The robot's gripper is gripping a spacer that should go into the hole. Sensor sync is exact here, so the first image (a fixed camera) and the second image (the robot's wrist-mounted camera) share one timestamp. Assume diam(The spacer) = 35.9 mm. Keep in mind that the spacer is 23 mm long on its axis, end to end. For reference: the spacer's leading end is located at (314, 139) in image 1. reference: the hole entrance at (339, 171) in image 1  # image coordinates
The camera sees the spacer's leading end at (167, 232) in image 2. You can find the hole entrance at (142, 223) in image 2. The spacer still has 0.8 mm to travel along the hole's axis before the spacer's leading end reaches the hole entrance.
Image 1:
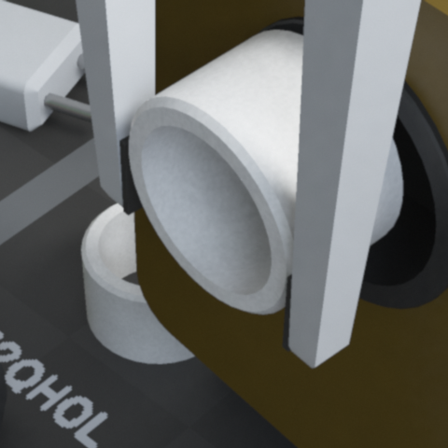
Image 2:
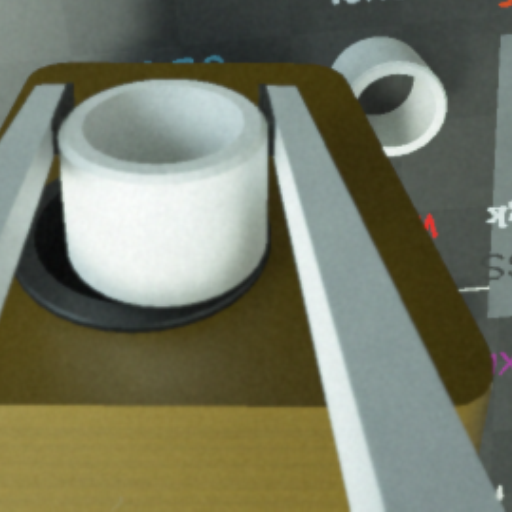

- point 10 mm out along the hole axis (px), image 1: (291, 200)
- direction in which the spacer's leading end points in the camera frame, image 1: [0.74, -0.53, 0.42]
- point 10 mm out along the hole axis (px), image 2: (141, 177)
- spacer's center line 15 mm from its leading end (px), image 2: (164, 159)
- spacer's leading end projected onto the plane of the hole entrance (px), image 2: (167, 236)
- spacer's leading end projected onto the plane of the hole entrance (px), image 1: (318, 137)
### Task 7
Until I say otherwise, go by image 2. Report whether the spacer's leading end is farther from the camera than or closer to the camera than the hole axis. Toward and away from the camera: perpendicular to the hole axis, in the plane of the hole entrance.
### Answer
closer
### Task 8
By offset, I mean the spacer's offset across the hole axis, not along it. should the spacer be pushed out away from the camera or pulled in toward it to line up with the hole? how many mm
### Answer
pushed out away from the camera, 4 mm
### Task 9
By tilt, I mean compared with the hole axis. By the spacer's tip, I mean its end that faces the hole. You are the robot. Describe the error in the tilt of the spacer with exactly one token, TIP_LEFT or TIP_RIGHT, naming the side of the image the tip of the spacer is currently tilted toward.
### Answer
TIP_RIGHT
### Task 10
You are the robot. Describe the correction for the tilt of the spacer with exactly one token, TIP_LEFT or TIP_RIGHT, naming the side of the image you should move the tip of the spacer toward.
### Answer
TIP_LEFT
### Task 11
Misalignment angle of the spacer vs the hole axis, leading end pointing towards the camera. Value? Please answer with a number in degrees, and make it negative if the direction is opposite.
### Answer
1
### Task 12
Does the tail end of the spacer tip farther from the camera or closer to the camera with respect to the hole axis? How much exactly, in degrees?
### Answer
1° farther
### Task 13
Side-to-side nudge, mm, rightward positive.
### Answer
-5 mm
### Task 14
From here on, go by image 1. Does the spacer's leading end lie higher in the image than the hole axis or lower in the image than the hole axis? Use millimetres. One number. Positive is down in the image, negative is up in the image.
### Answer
-6
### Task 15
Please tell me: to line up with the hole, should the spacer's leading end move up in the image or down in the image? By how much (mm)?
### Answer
6 mm down
